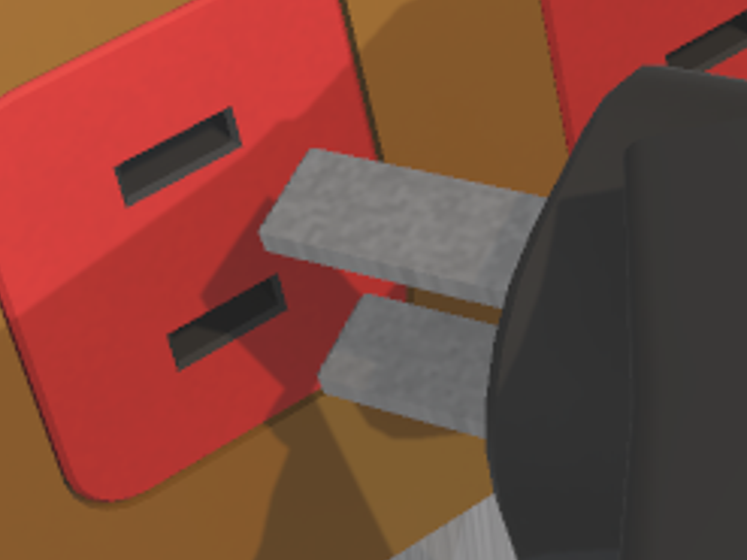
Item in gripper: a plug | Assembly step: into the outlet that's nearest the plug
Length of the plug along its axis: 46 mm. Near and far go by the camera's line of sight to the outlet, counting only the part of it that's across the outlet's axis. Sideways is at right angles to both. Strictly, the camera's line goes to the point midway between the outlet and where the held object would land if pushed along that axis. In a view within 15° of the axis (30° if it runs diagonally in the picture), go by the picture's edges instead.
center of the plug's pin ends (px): (312, 271)
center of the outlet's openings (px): (204, 241)
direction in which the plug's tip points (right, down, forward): [-0.86, -0.11, 0.50]
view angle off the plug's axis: 62°
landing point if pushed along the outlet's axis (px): (254, 214)
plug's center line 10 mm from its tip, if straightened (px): (406, 364)
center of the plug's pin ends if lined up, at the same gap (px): (259, 299)
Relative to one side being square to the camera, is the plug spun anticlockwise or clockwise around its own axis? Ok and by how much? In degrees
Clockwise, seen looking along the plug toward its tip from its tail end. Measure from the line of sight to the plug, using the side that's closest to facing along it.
34° clockwise
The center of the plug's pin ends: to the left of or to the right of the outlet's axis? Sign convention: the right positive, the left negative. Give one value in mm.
3
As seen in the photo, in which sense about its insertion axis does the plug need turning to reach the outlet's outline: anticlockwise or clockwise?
clockwise
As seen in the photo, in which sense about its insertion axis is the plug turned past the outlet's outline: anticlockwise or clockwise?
anticlockwise
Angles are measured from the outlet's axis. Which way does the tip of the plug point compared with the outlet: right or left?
Left
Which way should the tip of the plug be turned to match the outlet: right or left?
Right
